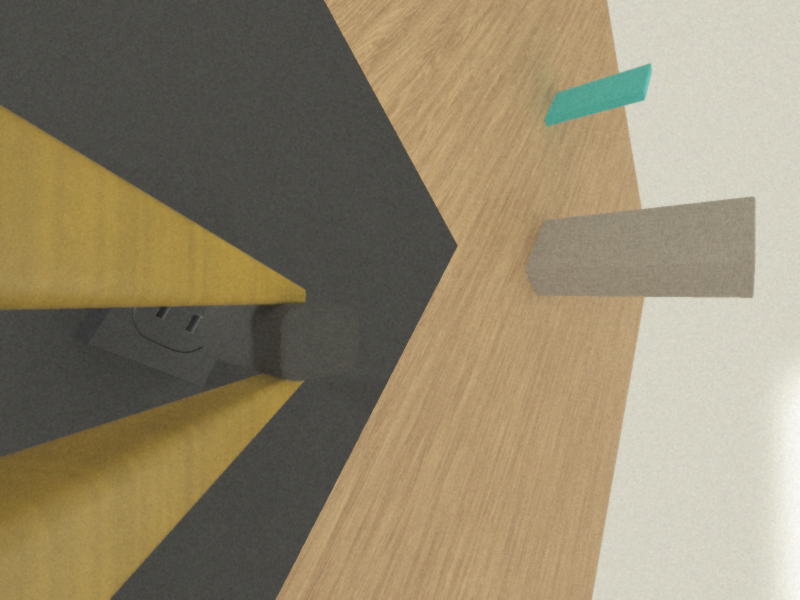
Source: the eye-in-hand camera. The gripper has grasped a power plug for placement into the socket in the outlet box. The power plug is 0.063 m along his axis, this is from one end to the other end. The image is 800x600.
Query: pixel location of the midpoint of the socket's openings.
(179, 316)
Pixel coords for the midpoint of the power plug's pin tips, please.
(218, 325)
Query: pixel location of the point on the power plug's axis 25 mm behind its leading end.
(252, 330)
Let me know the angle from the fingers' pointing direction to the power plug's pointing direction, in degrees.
59 degrees
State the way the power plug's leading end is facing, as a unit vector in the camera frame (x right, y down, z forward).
[-0.75, -0.03, 0.66]
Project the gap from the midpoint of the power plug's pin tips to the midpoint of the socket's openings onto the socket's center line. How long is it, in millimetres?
23.1 mm
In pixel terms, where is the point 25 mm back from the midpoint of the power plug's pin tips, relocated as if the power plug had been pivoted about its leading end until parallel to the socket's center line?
(253, 329)
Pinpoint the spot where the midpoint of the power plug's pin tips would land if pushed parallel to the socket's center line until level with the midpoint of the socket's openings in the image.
(192, 322)
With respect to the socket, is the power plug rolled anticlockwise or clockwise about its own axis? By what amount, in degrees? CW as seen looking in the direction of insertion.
anticlockwise, 28 degrees
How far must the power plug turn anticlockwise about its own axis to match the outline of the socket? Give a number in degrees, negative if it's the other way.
-28
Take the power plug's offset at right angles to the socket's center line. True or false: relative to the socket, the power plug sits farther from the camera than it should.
True
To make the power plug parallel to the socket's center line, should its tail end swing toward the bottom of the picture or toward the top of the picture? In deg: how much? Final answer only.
up, 1 degree
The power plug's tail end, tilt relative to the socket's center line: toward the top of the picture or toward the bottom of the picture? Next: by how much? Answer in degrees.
down, 1 degree
